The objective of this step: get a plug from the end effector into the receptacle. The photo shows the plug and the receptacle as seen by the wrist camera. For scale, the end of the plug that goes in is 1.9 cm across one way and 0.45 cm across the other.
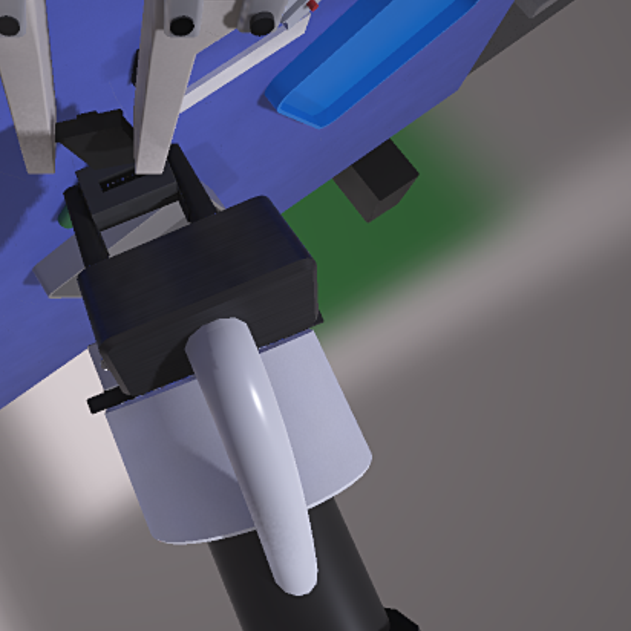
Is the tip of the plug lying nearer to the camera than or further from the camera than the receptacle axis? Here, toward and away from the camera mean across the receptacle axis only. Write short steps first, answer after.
Leading end at (122, 158), receptacle at (124, 176)
Gap along the axis ≈ 29.0 mm
Pushed straight in, it lands at (130, 188)
Its miss has a component of 13.2 px nearer to the camera
Scale that way ≈ 2.55 px/mm
Offset = 13.2 / 2.55 = 5.2 mm
=> Nearer
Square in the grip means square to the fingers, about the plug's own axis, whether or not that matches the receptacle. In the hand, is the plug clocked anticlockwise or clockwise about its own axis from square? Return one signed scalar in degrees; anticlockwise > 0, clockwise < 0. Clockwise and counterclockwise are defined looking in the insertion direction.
3
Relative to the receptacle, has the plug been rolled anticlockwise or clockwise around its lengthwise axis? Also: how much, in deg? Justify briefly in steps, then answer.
Across its leading end, its midline runs from (94, 163) to (150, 153)
Matched to the receptacle, that would run from (96, 172) to (148, 144)
So it's rolled about 18° clockwise
=> 18 degrees clockwise
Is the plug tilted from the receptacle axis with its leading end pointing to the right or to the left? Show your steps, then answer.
Leading end at (122, 158)
20 mm back along its center line: (98, 136)
If it were straight, that would be at (114, 131)
The difference has a component of 17.3 px to the left
At about 3.49 px/mm, that's 17.3 / 3.49 = 5.0 mm
Its back end leans asin(5.0 / 20) = 14° that way, so its leading end points to the right
=> Right
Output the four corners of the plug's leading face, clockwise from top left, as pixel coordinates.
(94, 157), (150, 146), (150, 159), (95, 170)
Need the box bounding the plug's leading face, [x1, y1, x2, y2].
[94, 146, 150, 170]
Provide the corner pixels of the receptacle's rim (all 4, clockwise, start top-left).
(97, 180), (147, 160), (152, 172), (102, 192)
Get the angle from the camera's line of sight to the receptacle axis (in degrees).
21
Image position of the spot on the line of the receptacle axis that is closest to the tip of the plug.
(116, 144)
